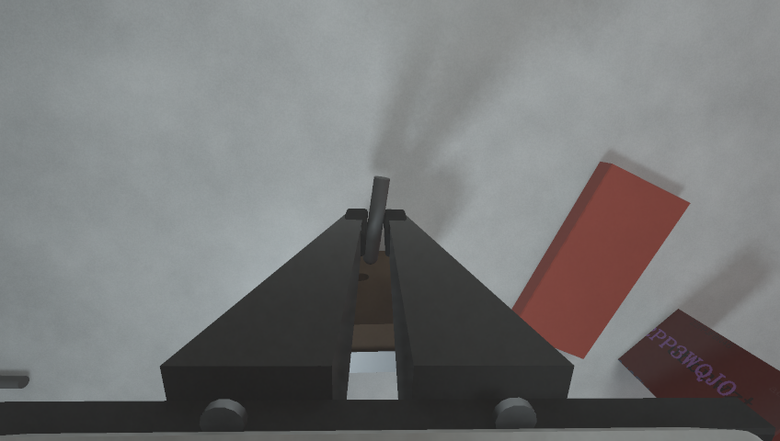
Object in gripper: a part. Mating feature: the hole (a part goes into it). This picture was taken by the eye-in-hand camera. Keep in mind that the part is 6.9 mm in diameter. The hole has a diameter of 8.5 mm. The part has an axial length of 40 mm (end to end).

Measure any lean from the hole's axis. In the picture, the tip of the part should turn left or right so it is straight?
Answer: right

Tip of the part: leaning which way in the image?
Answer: Left

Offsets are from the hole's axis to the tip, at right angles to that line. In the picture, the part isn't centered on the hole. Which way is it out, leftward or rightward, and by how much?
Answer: Rightward, 4.4 mm

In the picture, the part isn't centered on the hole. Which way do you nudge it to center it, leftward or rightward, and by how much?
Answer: Leftward, 4.4 mm

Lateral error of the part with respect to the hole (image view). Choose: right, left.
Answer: Right
